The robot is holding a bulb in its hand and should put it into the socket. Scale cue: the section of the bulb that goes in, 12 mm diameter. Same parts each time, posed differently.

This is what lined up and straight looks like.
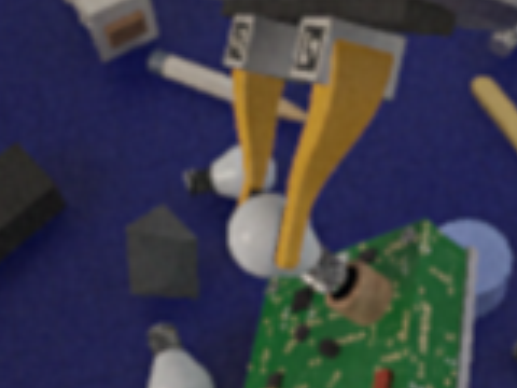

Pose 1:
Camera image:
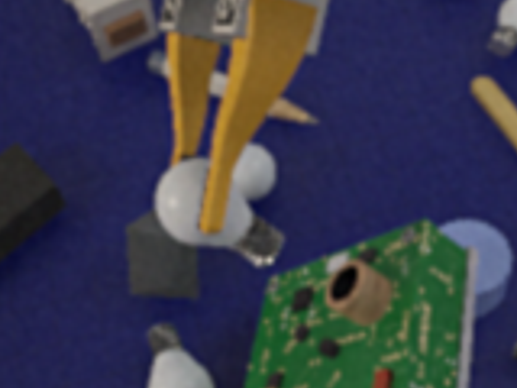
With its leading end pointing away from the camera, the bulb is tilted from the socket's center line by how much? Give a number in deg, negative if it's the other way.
-7
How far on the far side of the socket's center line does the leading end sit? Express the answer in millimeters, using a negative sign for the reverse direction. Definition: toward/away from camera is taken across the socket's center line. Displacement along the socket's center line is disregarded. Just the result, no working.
0.3
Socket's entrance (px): x=344, y=283
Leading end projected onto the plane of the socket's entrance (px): x=338, y=292

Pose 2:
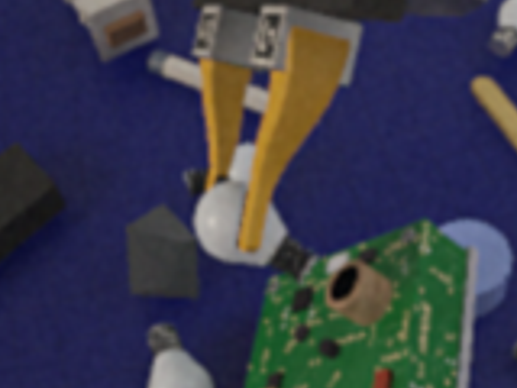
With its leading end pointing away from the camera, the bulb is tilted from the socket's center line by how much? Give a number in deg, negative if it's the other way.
-34
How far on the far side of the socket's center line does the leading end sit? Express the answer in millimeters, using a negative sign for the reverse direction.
-4.4
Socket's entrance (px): x=344, y=283
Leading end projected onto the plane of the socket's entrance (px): x=346, y=294

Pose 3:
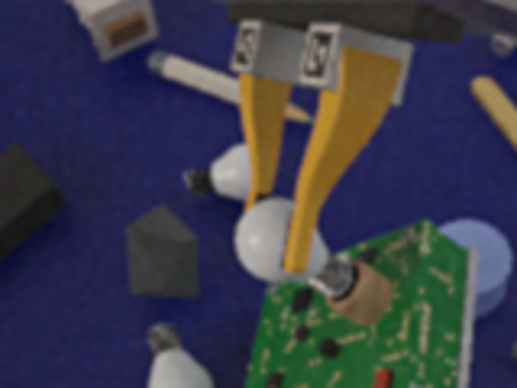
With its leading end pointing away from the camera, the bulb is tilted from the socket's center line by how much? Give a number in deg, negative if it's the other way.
0
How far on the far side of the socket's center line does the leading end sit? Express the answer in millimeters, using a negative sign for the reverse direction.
-0.1
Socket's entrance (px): x=344, y=283
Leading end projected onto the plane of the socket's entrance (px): x=344, y=283

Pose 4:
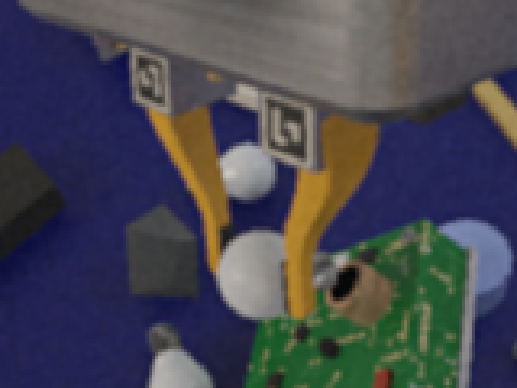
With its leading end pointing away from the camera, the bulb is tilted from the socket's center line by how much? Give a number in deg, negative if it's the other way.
25
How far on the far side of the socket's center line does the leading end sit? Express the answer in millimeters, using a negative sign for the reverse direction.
-4.8
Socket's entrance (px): x=344, y=283
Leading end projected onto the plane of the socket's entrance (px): x=351, y=289
